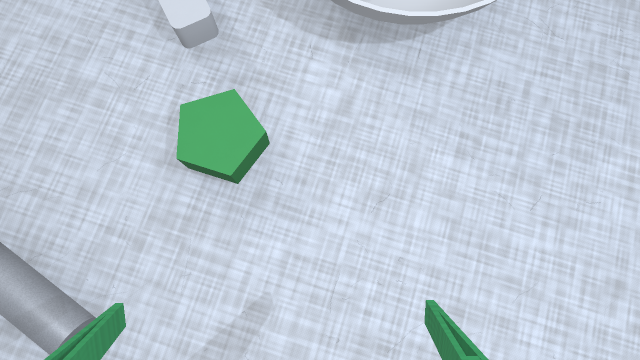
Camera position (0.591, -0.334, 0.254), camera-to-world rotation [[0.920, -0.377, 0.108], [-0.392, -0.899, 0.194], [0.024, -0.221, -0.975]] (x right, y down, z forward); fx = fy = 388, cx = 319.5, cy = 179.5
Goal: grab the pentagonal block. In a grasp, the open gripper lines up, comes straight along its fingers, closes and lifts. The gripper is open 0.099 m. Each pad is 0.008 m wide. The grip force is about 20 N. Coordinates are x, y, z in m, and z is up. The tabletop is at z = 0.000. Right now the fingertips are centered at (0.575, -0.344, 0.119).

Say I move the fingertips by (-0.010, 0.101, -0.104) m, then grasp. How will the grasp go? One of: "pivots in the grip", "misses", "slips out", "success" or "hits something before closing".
success
